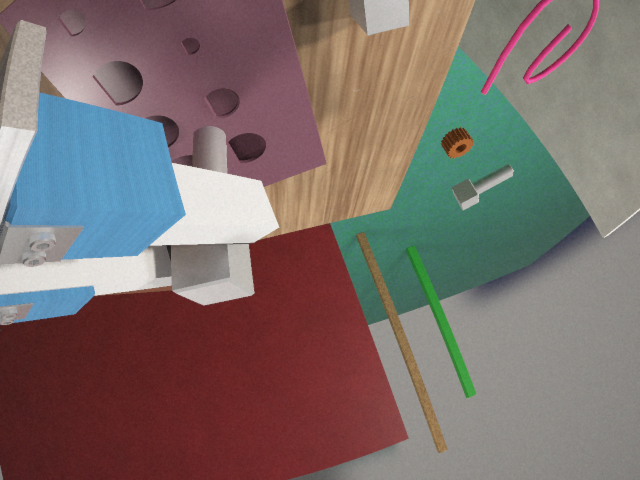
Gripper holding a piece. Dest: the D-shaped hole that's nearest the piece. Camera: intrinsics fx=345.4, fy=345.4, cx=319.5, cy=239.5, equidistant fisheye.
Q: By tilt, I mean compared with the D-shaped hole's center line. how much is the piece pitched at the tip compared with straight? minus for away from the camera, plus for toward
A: +3.8°

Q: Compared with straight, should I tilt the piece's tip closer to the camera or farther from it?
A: Farther from the camera.

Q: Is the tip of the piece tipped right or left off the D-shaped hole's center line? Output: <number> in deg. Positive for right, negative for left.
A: 6.6

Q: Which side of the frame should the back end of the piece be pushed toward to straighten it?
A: Right

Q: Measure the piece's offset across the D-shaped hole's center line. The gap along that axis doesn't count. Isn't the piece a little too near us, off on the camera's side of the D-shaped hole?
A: No

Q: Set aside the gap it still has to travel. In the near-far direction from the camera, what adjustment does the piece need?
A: Move it nearer the camera.

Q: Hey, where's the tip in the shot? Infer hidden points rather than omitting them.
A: [208, 137]

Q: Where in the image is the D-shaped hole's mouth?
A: [220, 104]

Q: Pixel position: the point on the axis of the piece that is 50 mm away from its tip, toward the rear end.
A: [210, 227]

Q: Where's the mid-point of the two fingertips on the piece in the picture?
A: [220, 236]

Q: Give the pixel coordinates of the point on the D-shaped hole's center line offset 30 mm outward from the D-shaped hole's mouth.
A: [228, 144]

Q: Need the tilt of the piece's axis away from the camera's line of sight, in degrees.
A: 47.7°

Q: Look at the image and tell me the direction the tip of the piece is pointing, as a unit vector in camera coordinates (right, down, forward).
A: [-0.18, -0.90, 0.39]

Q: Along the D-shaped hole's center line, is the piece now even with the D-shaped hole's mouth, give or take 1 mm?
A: no

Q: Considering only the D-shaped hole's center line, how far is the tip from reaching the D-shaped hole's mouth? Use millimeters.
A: 13.8 mm

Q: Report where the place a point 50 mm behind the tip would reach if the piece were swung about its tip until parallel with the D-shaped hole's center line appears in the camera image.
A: [222, 220]

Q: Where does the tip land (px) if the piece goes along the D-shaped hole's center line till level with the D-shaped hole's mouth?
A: [206, 119]

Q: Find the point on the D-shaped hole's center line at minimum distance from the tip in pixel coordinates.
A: [224, 121]

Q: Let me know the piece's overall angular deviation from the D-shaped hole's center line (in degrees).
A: 7.6°
